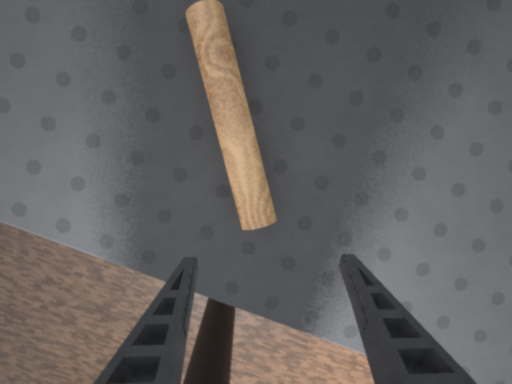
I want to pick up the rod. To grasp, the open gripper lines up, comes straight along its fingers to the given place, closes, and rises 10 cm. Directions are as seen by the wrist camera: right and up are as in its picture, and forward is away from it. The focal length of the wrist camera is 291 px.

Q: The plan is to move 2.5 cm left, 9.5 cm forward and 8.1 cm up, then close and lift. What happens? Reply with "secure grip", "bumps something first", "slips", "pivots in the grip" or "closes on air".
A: slips

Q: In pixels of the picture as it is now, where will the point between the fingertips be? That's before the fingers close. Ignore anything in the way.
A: (231, 130)
